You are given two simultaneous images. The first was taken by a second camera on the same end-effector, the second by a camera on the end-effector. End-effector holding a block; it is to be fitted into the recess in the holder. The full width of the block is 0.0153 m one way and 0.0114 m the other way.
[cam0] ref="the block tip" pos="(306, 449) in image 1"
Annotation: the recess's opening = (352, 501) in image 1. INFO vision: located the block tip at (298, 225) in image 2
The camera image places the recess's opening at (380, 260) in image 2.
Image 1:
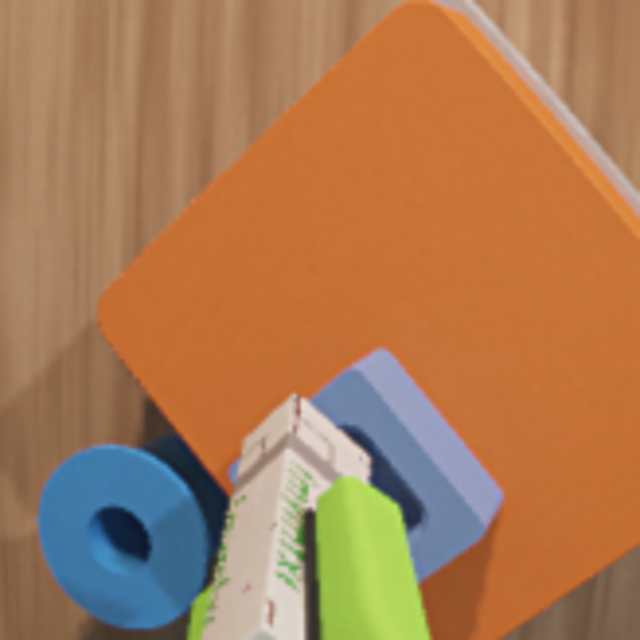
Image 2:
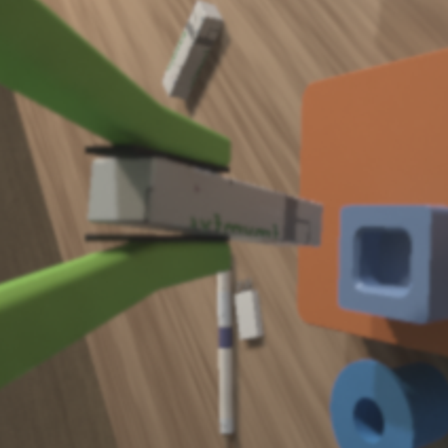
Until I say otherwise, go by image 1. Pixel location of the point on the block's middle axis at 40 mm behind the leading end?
(290, 603)
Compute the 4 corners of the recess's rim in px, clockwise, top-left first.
(280, 481), (349, 425), (427, 521), (355, 573)
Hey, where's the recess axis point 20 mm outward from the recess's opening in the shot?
(311, 541)
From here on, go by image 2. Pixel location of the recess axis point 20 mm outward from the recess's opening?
(326, 262)
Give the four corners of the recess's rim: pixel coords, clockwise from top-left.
(356, 230), (408, 232), (406, 293), (355, 285)
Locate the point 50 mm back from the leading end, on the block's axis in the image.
(151, 196)
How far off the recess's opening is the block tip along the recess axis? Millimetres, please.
21 mm
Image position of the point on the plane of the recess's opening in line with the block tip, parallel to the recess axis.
(354, 226)
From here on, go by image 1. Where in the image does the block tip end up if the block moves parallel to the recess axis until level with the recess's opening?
(350, 415)
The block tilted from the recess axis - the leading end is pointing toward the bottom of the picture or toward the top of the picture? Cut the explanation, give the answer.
up
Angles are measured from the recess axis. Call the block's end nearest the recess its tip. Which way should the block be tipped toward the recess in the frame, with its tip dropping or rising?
dropping
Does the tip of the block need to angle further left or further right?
Further right
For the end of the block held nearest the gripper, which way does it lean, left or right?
right
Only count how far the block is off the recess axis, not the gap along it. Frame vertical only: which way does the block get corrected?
Toward the bottom
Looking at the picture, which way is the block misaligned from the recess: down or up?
Up
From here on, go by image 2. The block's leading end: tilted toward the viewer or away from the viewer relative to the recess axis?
away
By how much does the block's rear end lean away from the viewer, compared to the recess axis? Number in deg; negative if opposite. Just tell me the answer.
-20
